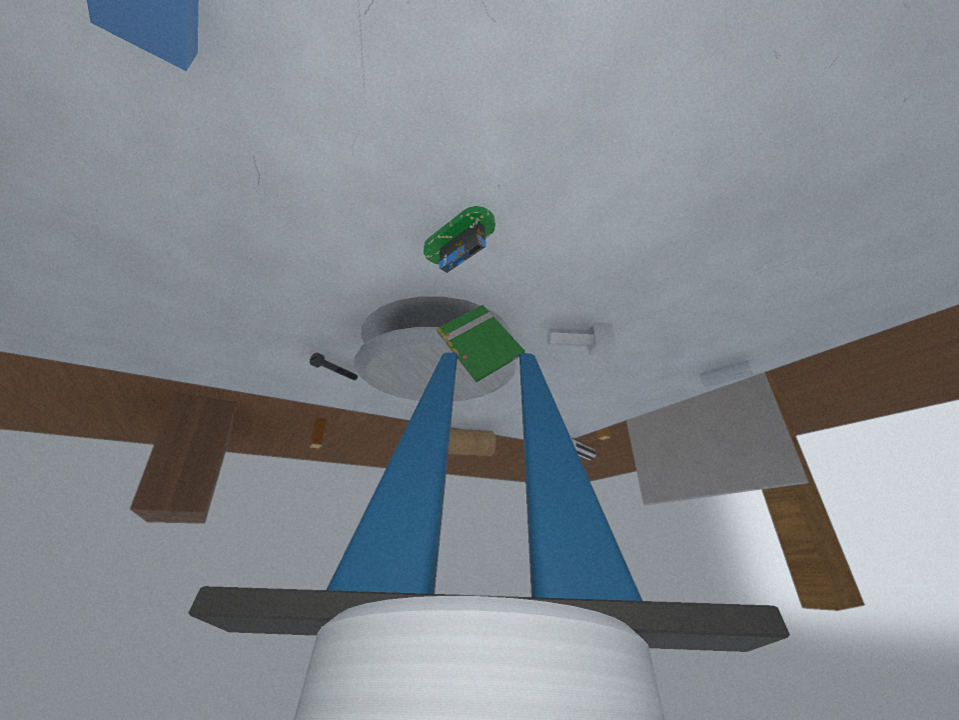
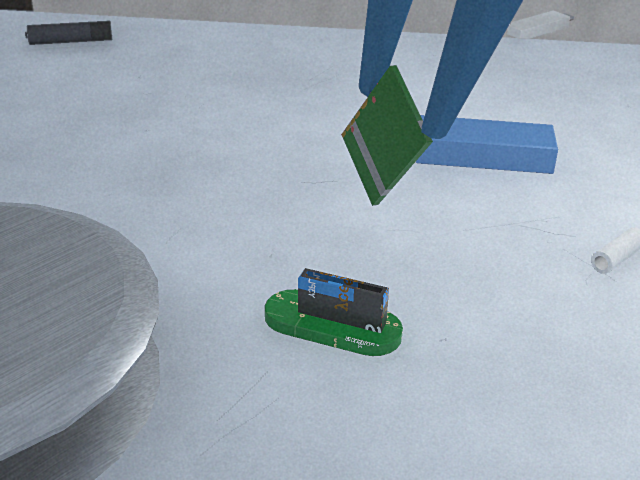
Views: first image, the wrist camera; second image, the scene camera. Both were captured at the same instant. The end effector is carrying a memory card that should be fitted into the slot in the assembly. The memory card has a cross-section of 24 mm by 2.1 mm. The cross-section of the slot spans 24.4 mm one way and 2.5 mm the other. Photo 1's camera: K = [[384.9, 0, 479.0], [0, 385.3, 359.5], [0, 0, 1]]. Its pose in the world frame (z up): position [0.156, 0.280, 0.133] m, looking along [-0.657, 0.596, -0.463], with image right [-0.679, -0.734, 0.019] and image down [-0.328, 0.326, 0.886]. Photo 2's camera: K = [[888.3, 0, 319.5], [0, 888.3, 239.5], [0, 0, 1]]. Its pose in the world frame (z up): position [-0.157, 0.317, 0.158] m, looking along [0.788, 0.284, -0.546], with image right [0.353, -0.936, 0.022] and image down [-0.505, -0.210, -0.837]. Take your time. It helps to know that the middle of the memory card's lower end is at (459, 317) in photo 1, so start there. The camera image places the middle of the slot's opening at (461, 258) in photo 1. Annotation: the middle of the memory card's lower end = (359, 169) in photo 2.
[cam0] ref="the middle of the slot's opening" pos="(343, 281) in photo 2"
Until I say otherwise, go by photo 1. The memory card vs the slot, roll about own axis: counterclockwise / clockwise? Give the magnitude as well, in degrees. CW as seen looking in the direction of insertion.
Clockwise, 41°

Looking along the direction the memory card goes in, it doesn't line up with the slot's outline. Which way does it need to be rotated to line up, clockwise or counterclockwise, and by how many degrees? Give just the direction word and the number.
counterclockwise 41

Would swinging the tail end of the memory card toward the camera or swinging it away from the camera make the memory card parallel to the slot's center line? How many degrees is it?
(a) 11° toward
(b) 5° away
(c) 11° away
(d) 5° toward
c

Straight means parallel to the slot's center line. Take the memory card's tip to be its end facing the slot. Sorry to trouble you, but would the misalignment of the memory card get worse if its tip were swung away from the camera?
Yes

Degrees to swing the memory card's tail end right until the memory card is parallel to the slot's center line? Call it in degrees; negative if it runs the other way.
-31

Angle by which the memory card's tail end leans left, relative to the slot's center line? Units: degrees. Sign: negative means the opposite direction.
-31

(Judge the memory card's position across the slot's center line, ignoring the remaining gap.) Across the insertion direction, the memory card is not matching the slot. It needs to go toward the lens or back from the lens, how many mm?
Back from the lens, 3.7 mm.
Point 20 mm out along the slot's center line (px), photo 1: (461, 290)
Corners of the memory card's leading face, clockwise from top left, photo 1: (436, 328), (482, 304), (482, 307), (436, 331)
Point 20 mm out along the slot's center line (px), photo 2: (345, 226)
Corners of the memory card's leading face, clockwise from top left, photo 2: (340, 134), (346, 134), (378, 205), (371, 206)
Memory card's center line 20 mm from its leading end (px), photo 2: (390, 129)
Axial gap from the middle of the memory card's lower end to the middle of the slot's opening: 37.8 mm
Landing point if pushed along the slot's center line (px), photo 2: (353, 277)
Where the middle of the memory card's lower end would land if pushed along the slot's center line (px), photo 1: (460, 253)

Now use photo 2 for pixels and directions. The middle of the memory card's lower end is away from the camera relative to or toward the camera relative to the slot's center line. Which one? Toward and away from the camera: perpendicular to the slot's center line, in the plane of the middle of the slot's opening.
Away

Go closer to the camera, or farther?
Closer.
